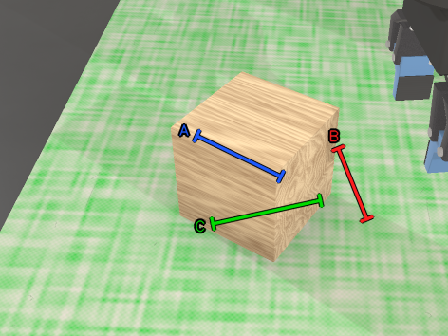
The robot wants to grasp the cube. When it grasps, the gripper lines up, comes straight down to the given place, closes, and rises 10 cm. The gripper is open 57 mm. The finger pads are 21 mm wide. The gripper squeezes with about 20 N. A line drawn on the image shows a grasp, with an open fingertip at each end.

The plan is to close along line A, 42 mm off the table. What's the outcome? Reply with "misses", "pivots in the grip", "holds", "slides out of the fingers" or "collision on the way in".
collision on the way in
